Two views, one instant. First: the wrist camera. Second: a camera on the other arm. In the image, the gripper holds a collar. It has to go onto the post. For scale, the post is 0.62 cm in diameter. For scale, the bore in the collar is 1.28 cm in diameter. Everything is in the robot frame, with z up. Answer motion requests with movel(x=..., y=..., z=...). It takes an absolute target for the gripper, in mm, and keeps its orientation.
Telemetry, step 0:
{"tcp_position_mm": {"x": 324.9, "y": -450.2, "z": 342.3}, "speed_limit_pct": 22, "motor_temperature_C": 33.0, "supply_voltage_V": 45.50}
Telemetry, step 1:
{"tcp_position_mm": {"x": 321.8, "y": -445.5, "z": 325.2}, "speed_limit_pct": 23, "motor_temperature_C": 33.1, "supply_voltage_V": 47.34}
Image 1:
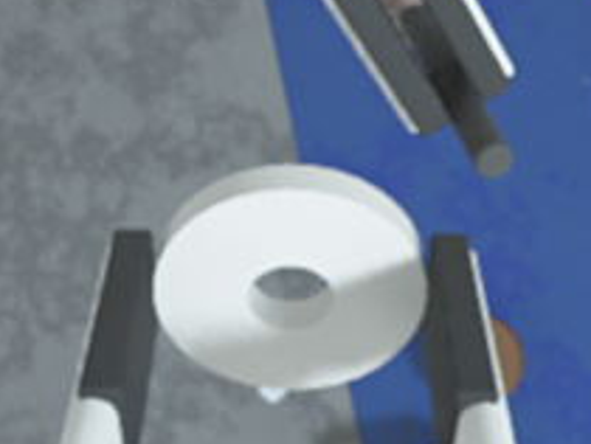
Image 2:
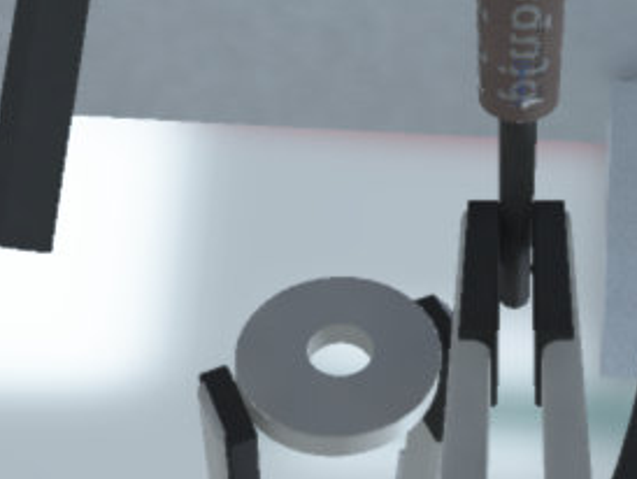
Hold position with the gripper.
movel(x=321.8, y=-445.5, z=325.2)
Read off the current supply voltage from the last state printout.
47.34 V
